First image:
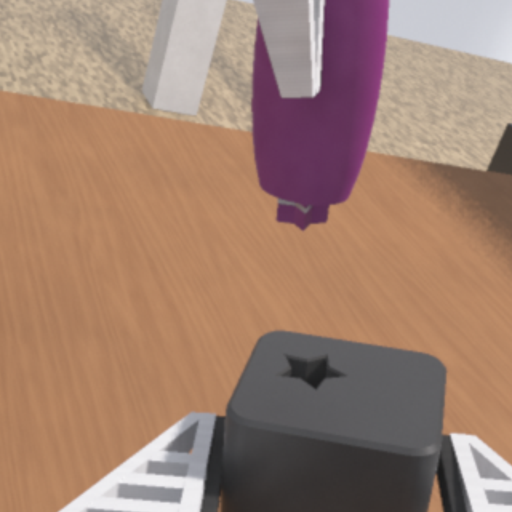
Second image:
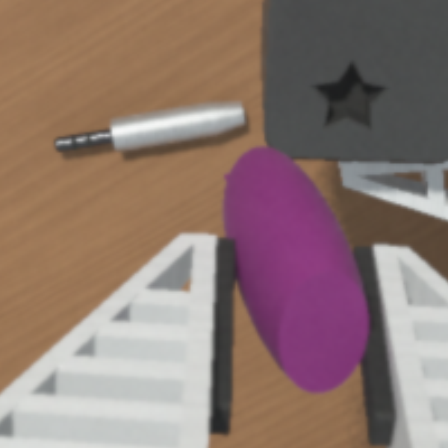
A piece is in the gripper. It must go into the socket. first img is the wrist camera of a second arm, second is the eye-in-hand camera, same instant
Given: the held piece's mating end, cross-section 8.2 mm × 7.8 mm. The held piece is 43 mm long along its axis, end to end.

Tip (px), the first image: (300,218)
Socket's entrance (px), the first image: (310,369)
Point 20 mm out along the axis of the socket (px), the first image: (323,250)
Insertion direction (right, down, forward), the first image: [-0.05, 0.87, 0.49]
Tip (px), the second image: (252,183)
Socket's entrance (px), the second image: (349,99)
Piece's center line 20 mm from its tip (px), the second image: (281,243)
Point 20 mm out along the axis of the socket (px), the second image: (361,149)
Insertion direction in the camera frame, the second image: [0.06, -0.39, 0.92]
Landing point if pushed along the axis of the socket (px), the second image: (251,132)
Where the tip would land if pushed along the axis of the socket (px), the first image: (290,324)
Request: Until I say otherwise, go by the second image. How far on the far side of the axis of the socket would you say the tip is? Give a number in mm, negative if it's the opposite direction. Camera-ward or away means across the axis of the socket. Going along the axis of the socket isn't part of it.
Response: 3
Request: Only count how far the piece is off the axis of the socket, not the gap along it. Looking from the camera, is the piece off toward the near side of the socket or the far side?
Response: Far side
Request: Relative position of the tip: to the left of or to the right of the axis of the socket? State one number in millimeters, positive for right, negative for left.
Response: -15
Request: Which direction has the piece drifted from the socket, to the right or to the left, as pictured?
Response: It has drifted to the left.
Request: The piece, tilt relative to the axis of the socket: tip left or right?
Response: Left
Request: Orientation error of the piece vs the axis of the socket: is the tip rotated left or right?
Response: Left
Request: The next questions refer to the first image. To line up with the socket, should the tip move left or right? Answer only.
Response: Right
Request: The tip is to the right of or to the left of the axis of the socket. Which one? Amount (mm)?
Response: 4 mm left
